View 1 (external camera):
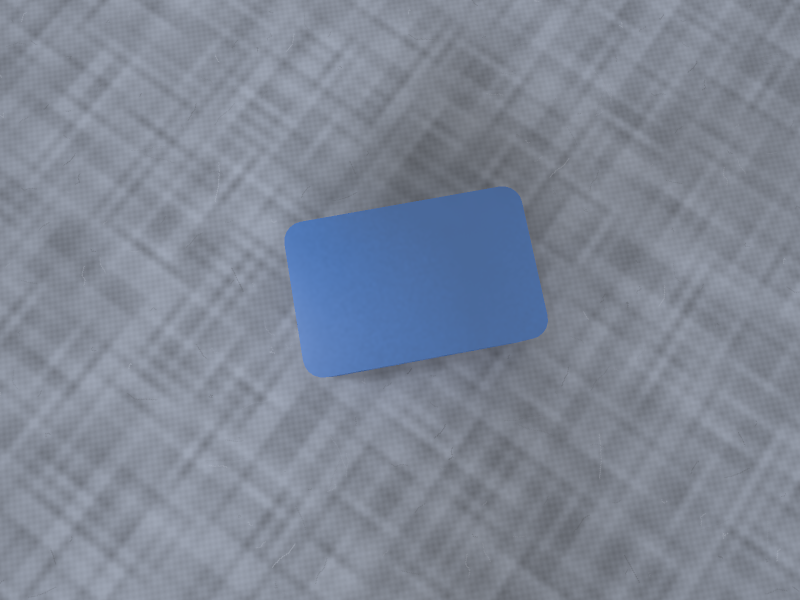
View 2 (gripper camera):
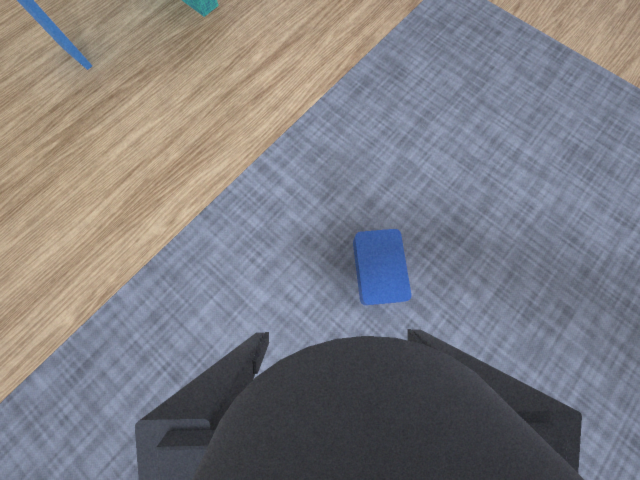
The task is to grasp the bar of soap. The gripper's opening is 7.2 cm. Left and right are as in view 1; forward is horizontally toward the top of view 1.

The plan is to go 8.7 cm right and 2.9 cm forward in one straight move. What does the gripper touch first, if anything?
Nothing
